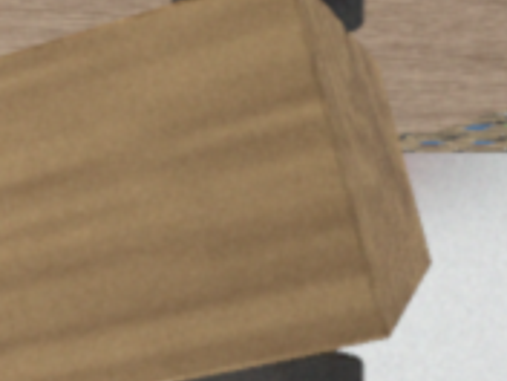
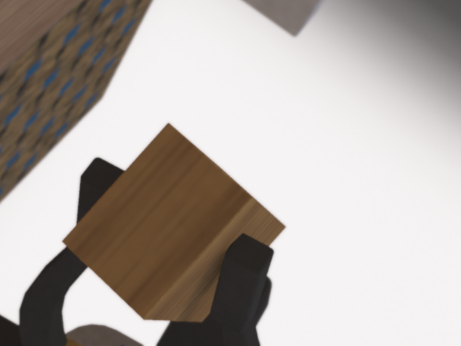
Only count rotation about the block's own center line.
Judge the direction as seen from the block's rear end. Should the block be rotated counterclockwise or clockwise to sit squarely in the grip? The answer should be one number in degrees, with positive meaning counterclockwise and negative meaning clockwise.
-14

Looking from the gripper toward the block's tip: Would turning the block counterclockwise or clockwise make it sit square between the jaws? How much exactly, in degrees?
clockwise, 14°

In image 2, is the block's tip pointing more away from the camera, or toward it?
toward

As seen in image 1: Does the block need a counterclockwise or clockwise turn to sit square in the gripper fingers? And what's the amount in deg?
clockwise, 14°

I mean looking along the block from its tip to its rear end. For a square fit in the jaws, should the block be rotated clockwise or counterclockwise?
counterclockwise
